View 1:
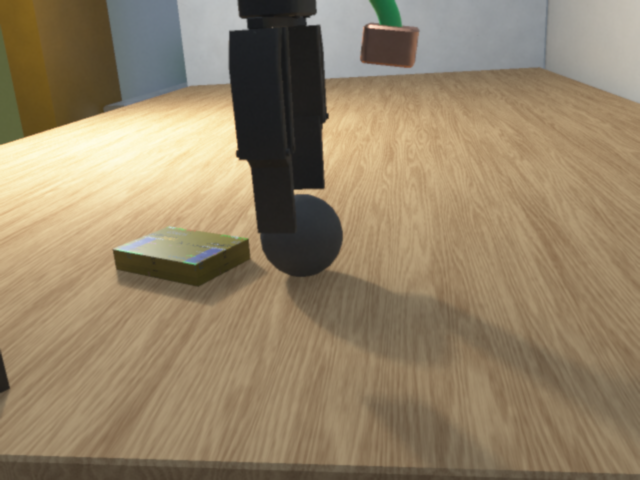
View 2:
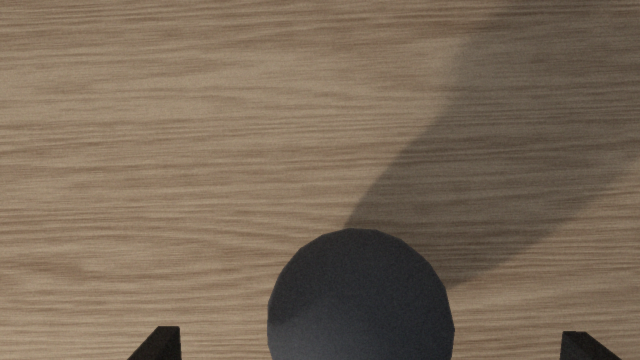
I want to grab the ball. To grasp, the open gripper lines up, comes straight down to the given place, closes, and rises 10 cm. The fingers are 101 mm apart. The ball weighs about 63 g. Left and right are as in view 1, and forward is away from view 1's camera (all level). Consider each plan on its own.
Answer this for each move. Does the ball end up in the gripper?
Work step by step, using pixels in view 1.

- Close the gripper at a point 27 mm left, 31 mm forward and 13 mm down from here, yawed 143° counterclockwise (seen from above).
Open fingertips: [206, 232] and [312, 200]
Their height above the table: 36 mm
Way in: clear.
Between the pads: nothing. They close 3 mm to the side of it.
Answer: No.

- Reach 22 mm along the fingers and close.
Open fingertips: [281, 263] and [310, 216]
Their height above the table: 28 mm
Way in: clear.
The fingers overlap it by 31 mm from their tips.
Width at the pads: 58 mm
Once gripped, the pads press on it head-on.
Weight: about 63 g
Center of mass: [301, 235], 3 mm horizontally from the middle of where it's gripped
The pads can hold that.
Answer: Yes.

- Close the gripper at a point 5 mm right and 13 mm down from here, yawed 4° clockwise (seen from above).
Open fingertips: [282, 249] and [321, 205]
Their height above the table: 37 mm
Way in: clear.
The fingers overlap it by 22 mm from their tips.
Width at the pads: 55 mm
Once gripped, the pads press on it about 10° from head-on.
Weight: about 63 g
Center of mass: [301, 235], 2 mm horizontally from the middle of where it's gripped
The pads can hold that.
Answer: Yes.
